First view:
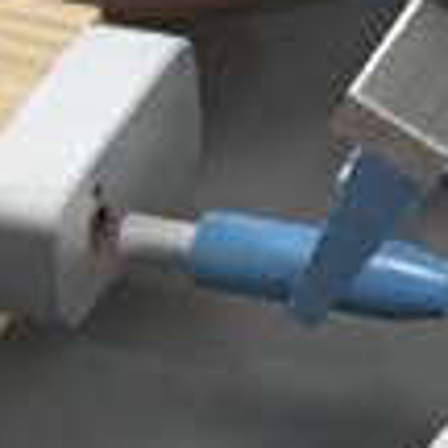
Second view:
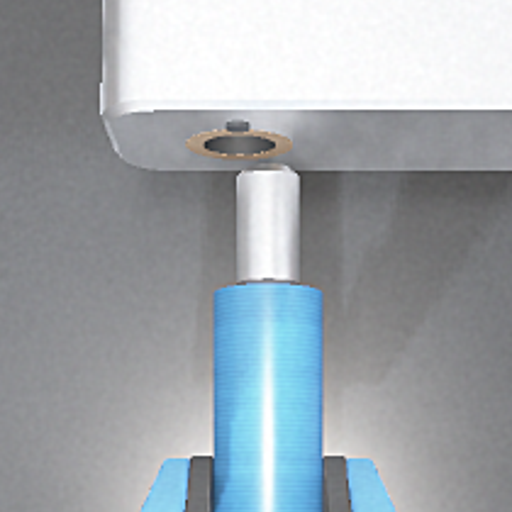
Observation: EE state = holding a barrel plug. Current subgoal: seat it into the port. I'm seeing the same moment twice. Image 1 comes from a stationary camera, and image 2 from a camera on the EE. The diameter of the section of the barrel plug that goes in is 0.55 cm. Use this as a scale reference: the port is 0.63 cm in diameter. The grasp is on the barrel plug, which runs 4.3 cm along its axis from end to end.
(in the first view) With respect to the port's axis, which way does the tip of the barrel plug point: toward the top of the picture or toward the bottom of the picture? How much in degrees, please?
0°
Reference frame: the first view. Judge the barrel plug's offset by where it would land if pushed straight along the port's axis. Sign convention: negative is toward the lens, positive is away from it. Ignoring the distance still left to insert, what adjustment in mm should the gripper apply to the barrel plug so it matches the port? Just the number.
-3.2
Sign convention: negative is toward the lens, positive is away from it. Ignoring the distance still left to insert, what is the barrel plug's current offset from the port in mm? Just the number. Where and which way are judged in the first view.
3.2
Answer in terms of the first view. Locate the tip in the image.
(122, 234)
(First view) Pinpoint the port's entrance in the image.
(100, 229)
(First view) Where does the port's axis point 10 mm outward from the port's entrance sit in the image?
(176, 243)
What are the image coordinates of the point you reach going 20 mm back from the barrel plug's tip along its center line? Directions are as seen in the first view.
(274, 261)
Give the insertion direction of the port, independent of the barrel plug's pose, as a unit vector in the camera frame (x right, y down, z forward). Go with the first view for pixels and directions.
[-0.96, -0.15, 0.24]
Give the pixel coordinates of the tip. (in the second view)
(268, 169)
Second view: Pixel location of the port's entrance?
(239, 144)
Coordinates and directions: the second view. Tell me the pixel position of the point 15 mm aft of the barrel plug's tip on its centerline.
(268, 339)
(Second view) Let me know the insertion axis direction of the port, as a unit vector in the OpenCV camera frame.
[0.00, -1.00, 0.09]
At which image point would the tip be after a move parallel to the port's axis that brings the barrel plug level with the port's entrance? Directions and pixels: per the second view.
(268, 151)
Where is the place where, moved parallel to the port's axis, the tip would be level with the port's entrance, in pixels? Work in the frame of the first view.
(110, 232)
